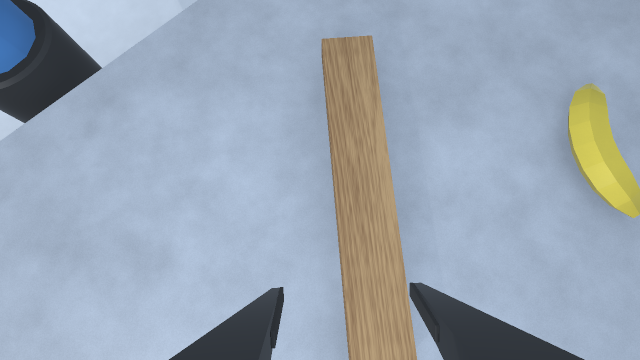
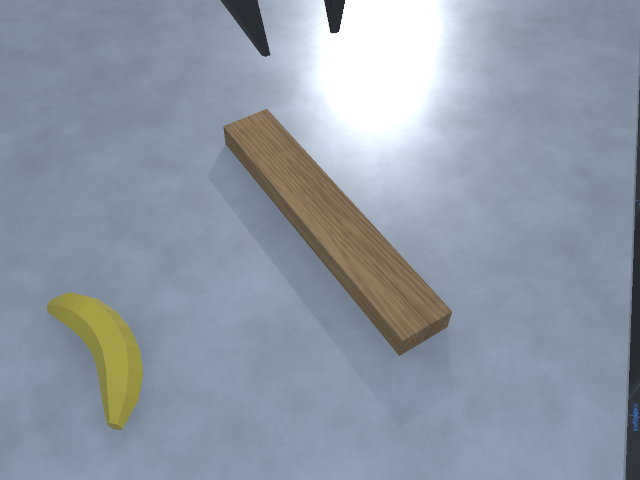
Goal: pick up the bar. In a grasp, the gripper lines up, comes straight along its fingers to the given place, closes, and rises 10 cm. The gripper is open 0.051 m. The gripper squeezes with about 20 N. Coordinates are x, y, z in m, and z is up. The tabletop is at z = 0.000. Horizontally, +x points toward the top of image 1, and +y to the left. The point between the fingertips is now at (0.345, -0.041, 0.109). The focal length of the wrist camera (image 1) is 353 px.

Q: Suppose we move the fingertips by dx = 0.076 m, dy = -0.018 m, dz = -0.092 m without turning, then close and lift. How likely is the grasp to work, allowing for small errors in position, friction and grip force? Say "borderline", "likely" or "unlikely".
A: borderline

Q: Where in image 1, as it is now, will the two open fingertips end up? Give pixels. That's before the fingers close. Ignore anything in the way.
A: (324, 178) and (396, 175)

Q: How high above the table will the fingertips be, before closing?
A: 0.017 m

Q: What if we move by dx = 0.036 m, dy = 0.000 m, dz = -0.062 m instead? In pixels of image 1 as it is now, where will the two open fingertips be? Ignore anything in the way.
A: (295, 228) and (380, 225)

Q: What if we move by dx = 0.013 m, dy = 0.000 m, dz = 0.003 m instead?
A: (284, 259) and (408, 255)

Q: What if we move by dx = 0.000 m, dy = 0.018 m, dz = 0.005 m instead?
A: (237, 293) and (367, 289)

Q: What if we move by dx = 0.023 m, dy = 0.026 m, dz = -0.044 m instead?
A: (245, 247) and (339, 243)

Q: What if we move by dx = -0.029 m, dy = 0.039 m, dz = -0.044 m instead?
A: (213, 351) and (314, 347)

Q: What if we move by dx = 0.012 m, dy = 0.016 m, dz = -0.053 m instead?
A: (266, 269) and (357, 266)
